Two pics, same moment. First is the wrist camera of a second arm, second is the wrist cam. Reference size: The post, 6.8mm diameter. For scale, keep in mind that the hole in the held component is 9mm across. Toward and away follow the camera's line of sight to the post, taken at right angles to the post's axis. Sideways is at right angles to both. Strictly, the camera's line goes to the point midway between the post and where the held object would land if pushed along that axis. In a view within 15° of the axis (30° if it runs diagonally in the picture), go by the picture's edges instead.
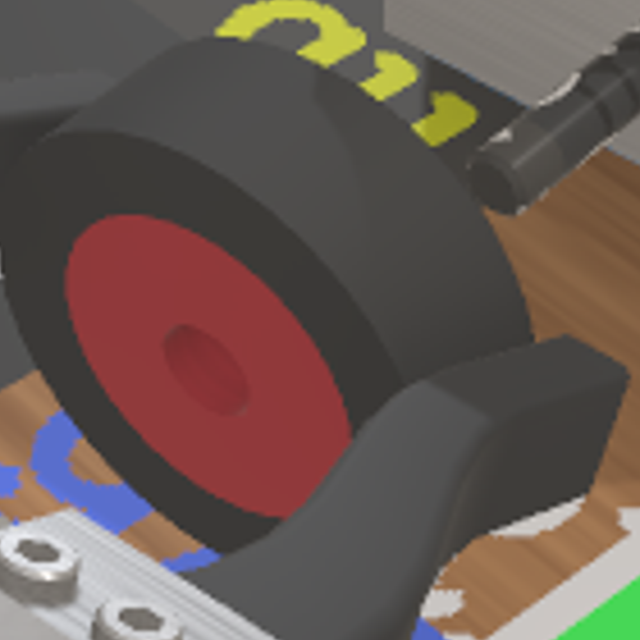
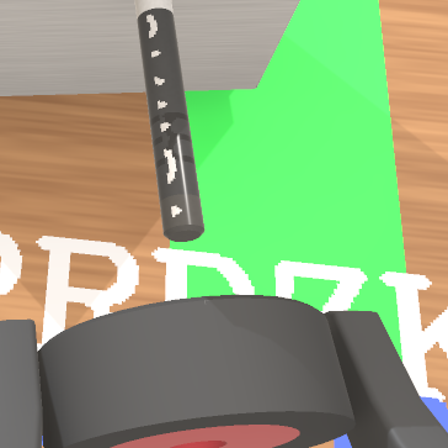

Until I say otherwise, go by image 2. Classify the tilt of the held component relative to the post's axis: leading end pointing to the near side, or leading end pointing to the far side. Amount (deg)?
Far side, 1°
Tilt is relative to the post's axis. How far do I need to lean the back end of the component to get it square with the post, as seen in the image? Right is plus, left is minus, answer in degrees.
-4°
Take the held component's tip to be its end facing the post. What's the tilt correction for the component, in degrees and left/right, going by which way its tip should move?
4° right
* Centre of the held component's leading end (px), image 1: (326, 268)
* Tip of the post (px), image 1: (492, 188)
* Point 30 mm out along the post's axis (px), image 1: (260, 375)
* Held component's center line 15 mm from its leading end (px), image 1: (211, 366)
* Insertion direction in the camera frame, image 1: [0.59, -0.57, 0.58]
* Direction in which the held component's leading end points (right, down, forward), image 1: [0.53, -0.57, 0.62]
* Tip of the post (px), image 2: (184, 236)
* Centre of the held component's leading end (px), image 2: (176, 342)
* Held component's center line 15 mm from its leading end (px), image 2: (195, 442)
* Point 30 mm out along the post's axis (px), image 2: (209, 424)
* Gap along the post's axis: 0.0177 m
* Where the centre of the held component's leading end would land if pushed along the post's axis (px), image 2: (163, 234)
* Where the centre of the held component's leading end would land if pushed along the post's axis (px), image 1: (459, 162)
